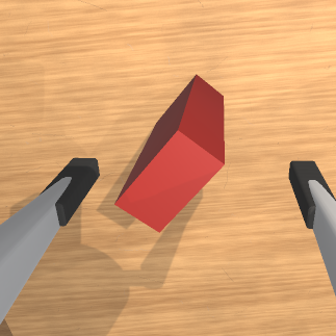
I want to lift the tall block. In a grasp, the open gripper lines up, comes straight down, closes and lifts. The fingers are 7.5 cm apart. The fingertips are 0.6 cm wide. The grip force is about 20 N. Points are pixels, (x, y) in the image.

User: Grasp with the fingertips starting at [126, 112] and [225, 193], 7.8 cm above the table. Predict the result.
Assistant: It's held firmly, and lifts cleanly.
